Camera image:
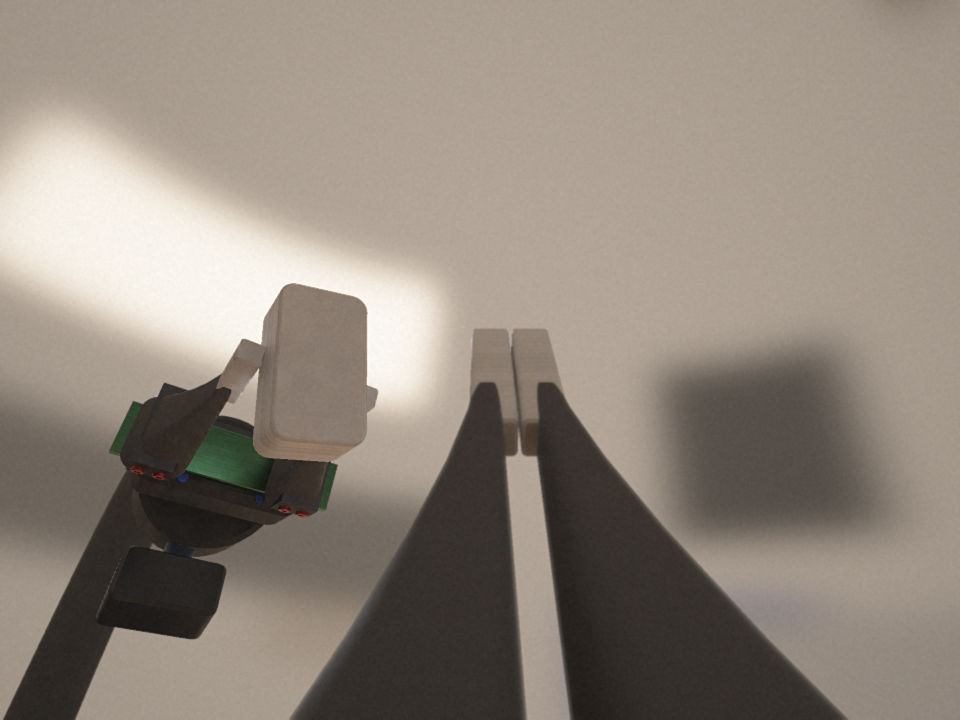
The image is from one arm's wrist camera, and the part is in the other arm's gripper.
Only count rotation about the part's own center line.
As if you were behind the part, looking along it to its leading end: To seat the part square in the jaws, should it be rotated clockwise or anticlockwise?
Anticlockwise
